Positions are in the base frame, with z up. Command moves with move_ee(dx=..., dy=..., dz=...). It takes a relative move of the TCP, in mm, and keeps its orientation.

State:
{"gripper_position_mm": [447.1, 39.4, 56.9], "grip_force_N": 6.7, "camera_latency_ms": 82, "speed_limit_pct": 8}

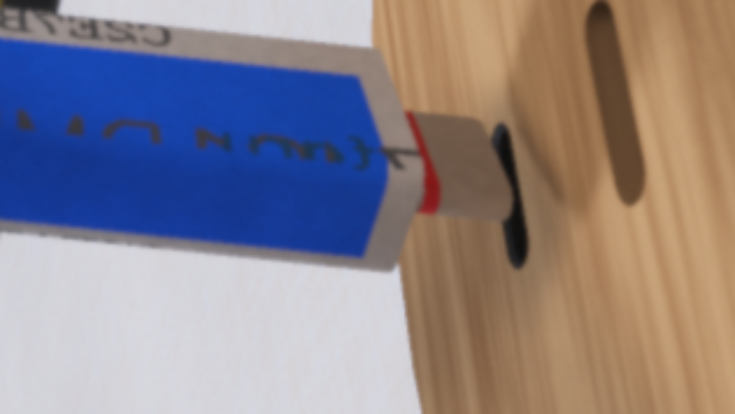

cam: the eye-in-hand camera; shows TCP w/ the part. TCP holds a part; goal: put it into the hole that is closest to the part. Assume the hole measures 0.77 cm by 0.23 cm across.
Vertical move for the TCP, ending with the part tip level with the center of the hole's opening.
move_ee(dx=0.0, dy=0.0, dz=-2.4)
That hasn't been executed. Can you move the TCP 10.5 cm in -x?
move_ee(dx=-105.0, dy=0.0, dz=0.0)
